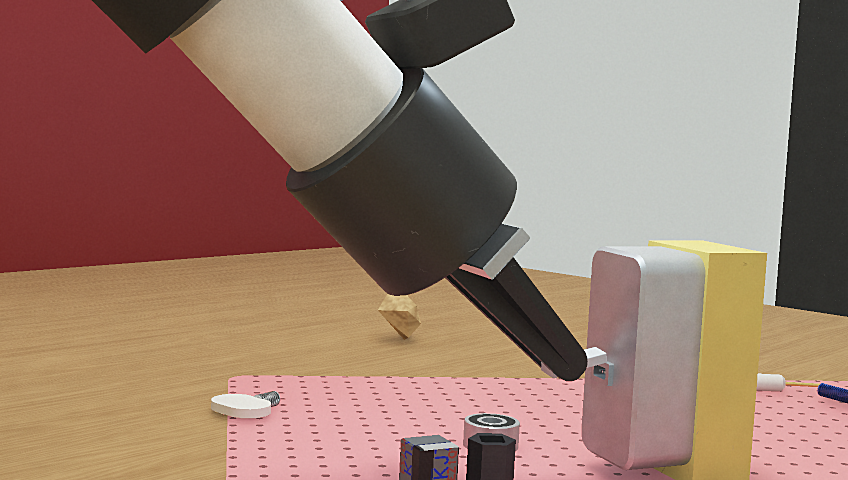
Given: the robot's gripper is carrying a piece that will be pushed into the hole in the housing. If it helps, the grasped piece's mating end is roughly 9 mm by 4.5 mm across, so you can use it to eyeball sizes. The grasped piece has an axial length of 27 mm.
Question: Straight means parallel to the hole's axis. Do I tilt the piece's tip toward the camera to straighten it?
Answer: No.

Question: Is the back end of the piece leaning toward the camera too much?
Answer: No

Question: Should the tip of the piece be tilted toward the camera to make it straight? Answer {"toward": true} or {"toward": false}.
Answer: {"toward": false}

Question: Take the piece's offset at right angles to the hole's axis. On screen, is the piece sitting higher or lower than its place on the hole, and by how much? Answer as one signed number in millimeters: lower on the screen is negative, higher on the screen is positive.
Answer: +7 mm

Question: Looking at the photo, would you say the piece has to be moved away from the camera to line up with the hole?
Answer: Yes

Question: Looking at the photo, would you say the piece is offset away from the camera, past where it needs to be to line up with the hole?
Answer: No

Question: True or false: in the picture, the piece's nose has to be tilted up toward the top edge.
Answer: False

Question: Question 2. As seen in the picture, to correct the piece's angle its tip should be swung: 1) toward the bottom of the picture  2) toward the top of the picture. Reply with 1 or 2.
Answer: 1

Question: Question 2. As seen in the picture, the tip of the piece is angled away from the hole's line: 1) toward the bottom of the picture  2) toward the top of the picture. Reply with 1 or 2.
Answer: 2
